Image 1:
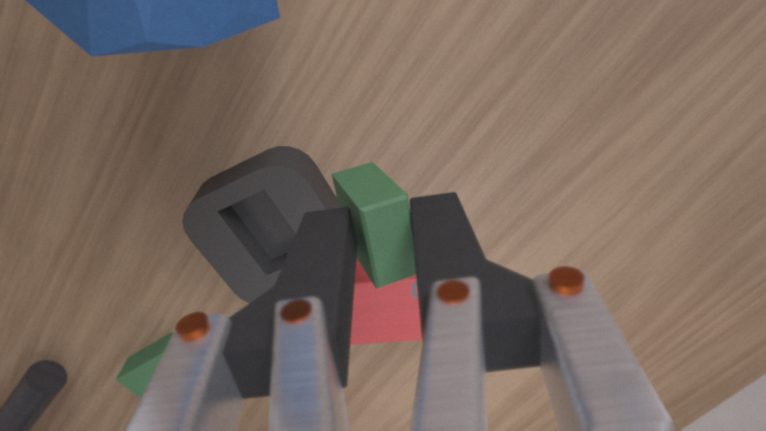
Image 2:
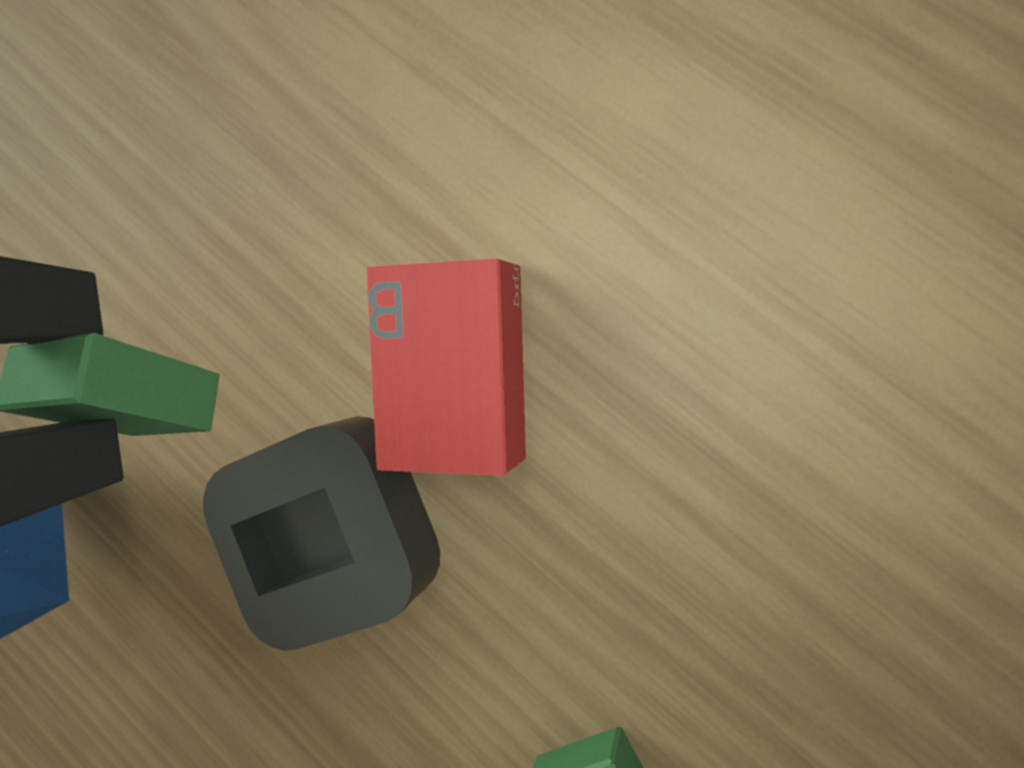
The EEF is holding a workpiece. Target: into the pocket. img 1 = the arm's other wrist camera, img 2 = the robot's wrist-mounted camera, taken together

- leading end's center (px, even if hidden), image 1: (359, 203)
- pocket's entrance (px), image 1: (265, 234)
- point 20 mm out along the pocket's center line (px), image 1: (248, 283)
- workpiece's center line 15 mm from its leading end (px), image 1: (380, 229)
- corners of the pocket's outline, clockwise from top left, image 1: (217, 211), (264, 189), (311, 256), (266, 275)
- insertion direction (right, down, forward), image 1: [0.00, -0.52, 0.86]
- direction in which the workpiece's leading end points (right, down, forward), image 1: [-0.33, -0.37, 0.87]
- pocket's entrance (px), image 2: (290, 543)
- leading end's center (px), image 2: (178, 406)
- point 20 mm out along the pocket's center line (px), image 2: (204, 589)
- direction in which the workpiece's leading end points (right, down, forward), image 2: [0.38, 0.25, 0.89]
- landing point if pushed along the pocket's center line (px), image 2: (222, 399)
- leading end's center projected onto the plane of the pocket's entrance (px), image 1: (360, 182)

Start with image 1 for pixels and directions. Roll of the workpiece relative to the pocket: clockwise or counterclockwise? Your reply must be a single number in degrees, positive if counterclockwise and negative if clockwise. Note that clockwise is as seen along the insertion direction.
-18

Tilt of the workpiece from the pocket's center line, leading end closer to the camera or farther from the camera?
farther

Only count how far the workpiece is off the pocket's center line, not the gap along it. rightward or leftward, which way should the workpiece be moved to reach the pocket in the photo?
leftward

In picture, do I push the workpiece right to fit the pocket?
No

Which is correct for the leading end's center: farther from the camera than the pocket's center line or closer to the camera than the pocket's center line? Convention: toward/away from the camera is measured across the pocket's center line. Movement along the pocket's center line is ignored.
closer

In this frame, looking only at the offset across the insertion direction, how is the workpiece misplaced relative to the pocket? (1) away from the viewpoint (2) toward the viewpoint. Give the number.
2

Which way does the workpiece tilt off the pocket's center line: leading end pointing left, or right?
left

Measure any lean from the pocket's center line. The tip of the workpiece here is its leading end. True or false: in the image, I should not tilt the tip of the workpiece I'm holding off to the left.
True

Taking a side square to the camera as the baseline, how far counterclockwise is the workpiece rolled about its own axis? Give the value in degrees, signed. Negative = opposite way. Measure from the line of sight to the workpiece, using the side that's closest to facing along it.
-24

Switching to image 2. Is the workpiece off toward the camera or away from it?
away

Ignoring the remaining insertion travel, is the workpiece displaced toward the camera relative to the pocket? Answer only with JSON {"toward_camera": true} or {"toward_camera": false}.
{"toward_camera": false}
